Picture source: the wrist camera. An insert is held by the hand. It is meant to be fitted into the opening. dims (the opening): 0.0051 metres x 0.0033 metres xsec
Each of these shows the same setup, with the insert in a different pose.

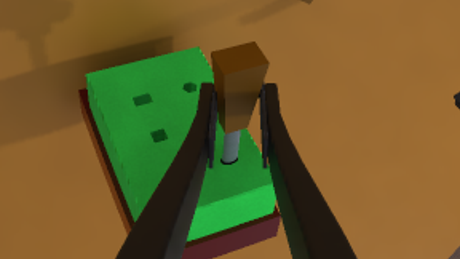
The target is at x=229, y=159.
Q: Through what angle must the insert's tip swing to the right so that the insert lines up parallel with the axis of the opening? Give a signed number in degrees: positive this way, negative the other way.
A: 0
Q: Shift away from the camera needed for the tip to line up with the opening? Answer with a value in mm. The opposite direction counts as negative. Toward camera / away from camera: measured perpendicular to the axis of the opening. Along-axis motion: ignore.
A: 0.1
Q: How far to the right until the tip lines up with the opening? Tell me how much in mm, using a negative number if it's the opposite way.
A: -0.1
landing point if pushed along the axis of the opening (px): x=229, y=159

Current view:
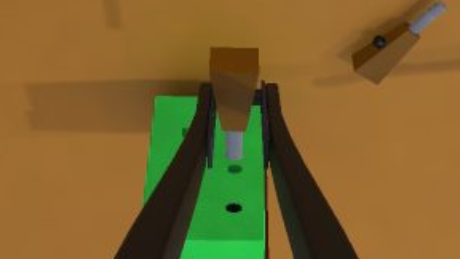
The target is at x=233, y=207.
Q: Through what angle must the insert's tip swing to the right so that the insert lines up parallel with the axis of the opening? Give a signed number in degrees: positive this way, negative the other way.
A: 0
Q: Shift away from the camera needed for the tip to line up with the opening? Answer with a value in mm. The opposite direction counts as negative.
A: 0.0
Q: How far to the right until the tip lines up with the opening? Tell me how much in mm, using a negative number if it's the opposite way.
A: 0.0
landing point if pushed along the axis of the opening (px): x=233, y=207

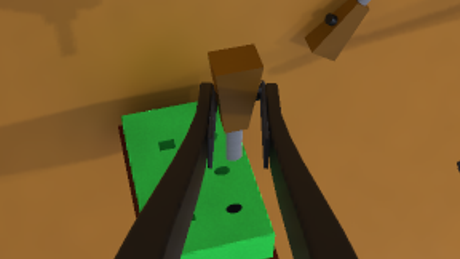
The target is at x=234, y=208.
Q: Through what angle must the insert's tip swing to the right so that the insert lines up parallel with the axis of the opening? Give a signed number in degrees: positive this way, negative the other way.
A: 0
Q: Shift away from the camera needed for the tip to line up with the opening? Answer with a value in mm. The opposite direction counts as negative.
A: 0.0
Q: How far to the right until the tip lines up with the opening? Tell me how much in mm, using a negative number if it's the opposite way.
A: 0.2
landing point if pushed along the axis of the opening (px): x=233, y=208

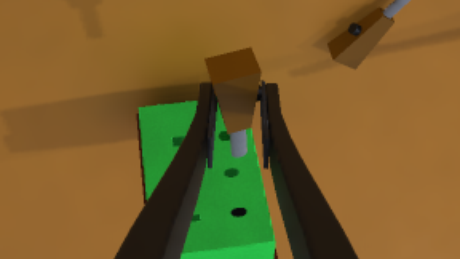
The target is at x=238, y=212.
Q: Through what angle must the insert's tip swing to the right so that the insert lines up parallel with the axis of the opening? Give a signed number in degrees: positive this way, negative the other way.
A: -3
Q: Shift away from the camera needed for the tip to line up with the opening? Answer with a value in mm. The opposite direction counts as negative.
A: -2.5
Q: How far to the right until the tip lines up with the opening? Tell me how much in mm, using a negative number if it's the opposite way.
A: 0.4
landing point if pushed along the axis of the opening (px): x=237, y=204

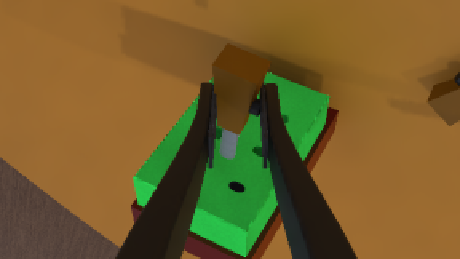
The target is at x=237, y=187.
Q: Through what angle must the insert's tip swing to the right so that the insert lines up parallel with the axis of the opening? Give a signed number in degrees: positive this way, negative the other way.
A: 5
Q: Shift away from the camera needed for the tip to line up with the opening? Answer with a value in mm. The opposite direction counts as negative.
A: -2.2
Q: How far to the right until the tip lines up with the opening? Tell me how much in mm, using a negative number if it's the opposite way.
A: 2.7
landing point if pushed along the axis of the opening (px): x=227, y=180

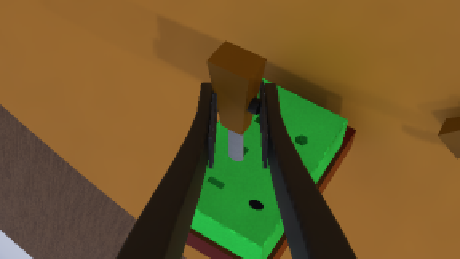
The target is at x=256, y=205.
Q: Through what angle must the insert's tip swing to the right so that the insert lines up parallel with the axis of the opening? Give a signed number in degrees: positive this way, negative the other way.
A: -1
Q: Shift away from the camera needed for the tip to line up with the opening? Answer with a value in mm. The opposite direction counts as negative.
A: 1.8
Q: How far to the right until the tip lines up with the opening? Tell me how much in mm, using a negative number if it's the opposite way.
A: 6.5
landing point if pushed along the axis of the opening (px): x=234, y=209

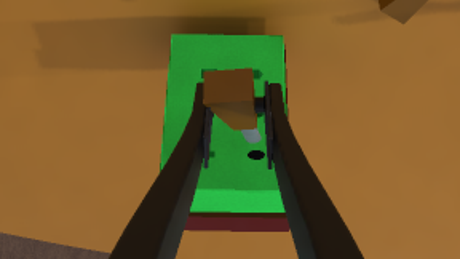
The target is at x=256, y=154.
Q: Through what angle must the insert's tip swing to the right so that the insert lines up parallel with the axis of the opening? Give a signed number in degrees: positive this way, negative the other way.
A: -10
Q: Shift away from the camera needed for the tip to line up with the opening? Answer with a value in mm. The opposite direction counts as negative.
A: 0.6
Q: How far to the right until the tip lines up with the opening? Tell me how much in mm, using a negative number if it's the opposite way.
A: 1.0
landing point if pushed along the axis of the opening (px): x=252, y=156

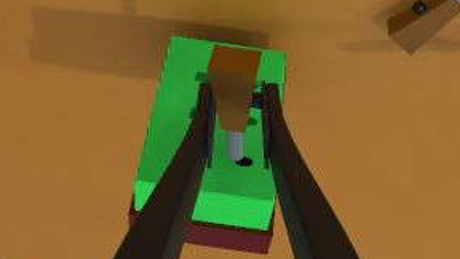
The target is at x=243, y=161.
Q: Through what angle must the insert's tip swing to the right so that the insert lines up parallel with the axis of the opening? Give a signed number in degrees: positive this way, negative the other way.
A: -5
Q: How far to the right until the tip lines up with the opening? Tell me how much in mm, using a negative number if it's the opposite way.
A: 2.7
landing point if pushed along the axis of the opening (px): x=233, y=160
